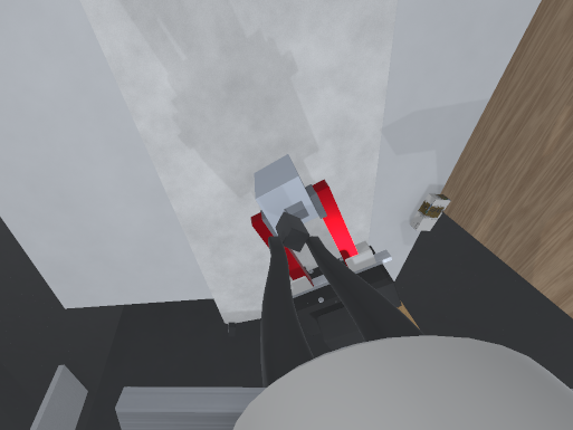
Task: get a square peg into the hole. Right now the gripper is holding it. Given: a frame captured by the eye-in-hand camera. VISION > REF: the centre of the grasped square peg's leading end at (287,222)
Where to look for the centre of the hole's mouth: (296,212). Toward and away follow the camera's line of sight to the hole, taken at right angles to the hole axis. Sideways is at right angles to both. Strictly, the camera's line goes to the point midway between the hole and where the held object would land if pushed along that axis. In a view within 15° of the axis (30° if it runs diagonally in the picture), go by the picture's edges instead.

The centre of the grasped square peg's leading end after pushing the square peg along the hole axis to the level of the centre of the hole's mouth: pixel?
(286,219)

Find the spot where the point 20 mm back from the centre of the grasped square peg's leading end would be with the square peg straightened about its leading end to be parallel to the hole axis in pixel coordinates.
(291,237)

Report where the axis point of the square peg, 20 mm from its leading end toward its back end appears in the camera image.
(292,233)

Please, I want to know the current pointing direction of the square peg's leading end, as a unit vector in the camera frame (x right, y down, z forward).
[0.01, -0.41, 0.91]

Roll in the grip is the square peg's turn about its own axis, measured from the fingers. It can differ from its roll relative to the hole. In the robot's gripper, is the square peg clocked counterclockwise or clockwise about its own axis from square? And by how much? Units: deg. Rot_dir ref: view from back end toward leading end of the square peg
23.1 degrees clockwise

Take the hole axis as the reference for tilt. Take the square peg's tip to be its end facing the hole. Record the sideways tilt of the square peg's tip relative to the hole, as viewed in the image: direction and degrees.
Left, 4.2°

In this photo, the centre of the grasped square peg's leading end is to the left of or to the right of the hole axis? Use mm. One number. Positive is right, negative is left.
-8

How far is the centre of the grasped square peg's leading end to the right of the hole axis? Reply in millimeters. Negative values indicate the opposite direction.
-8

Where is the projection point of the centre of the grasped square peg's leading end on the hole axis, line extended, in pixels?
(297,215)

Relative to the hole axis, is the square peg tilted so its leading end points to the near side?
No

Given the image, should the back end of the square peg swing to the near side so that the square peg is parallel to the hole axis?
No

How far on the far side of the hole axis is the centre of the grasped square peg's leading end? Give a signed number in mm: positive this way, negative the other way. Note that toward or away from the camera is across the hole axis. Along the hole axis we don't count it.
3

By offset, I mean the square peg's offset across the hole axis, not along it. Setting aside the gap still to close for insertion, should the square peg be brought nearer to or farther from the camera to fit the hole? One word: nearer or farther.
nearer

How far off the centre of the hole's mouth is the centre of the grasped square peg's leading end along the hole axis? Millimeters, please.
4 mm
